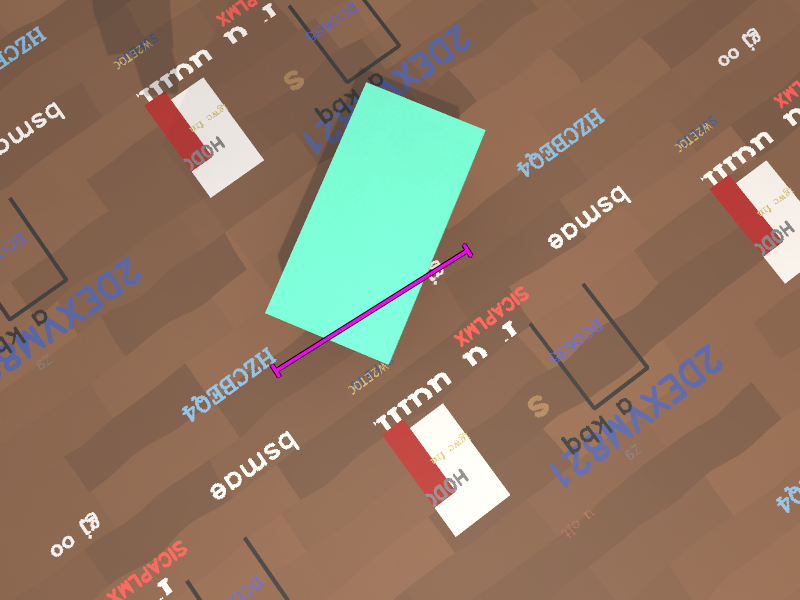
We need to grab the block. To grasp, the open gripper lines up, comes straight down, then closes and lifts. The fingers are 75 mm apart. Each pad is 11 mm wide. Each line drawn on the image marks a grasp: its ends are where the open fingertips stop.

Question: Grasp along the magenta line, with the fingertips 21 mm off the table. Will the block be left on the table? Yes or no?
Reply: Yes
